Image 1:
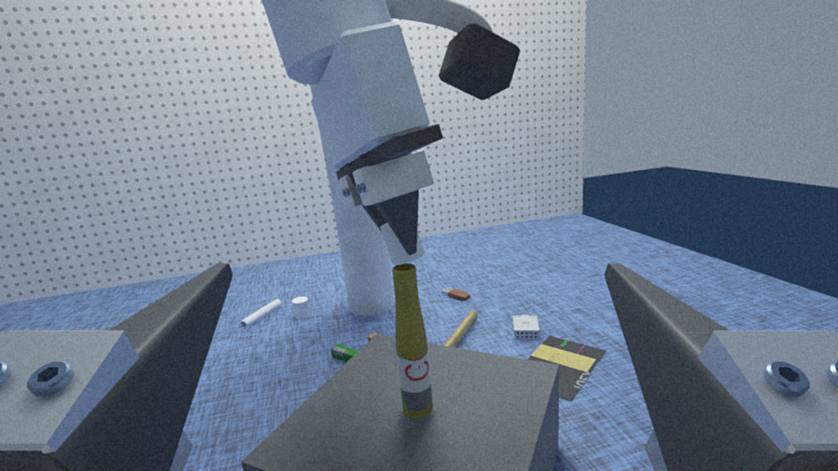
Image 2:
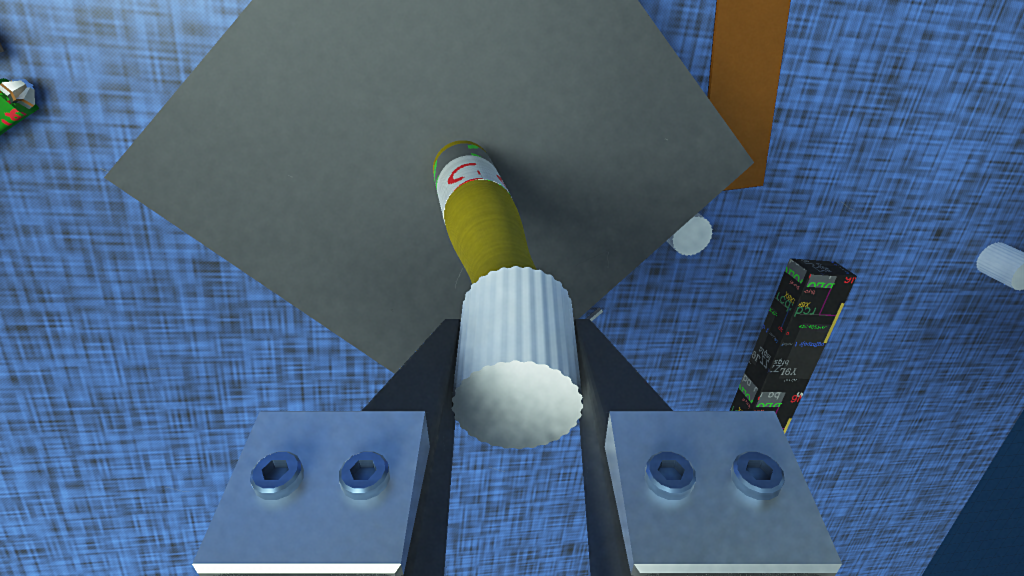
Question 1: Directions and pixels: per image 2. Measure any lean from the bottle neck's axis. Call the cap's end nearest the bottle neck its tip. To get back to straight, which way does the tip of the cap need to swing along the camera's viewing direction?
Away from the camera

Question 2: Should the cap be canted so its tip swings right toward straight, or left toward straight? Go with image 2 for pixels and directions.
Left

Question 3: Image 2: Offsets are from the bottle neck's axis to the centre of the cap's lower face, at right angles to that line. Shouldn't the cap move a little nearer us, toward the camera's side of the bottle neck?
No

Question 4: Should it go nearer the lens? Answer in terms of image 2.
No
